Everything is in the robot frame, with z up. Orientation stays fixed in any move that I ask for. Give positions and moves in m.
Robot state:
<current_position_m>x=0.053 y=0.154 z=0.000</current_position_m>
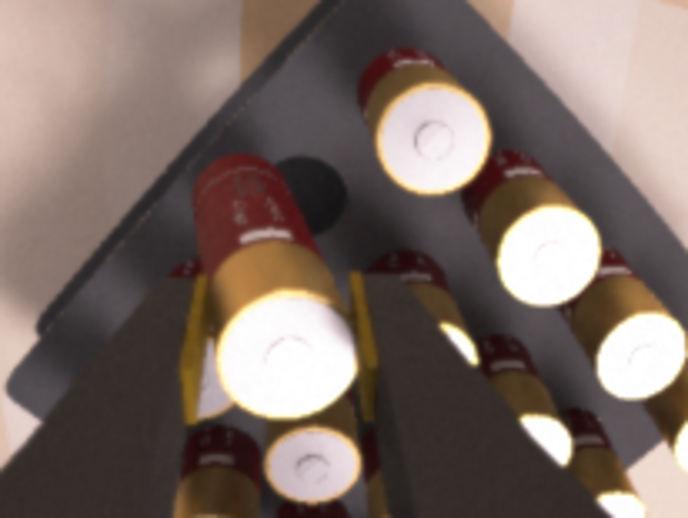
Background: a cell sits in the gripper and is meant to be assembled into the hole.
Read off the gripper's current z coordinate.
0.000 m

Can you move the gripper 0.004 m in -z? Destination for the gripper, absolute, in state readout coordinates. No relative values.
x=0.053 y=0.154 z=-0.004
